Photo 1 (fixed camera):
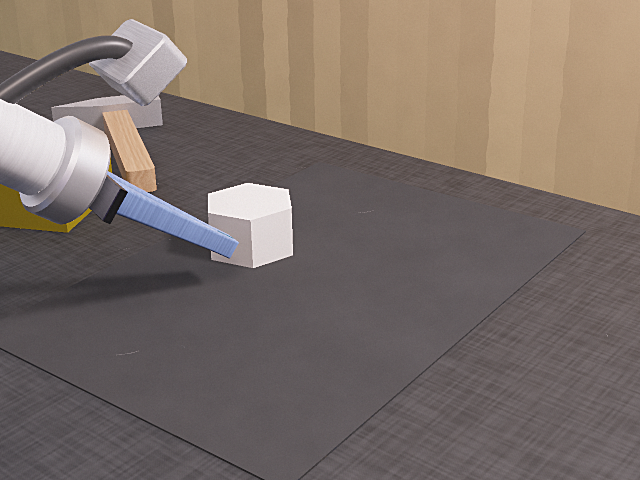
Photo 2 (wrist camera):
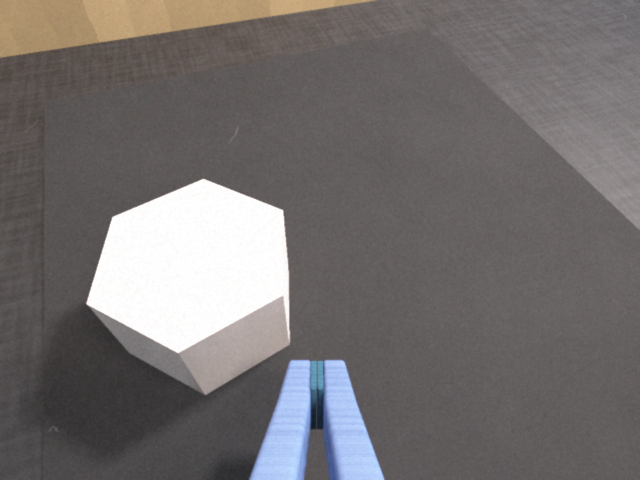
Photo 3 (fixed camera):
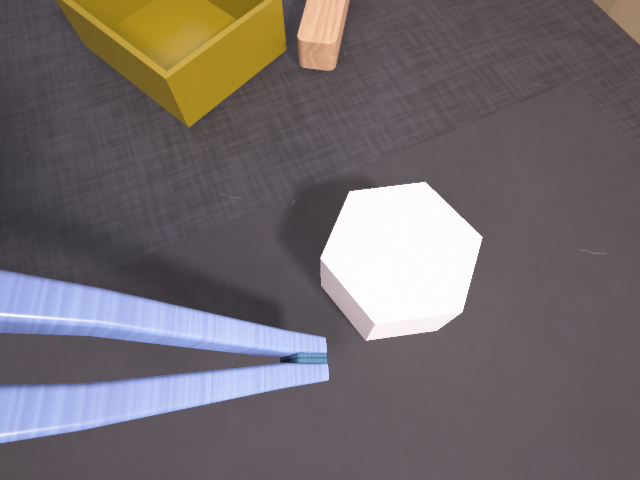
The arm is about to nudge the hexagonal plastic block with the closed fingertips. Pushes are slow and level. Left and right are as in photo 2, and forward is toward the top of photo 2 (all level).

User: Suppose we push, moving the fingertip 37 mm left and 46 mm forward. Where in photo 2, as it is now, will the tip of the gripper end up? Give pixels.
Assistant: (217, 256)

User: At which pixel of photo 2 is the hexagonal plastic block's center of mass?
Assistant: (204, 283)

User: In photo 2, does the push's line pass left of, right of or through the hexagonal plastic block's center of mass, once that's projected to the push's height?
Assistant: Right of it

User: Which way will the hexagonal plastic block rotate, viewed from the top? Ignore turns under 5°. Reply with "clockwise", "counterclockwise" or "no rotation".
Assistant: counterclockwise

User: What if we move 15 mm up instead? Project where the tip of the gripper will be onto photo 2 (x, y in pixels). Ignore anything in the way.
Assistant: (316, 362)
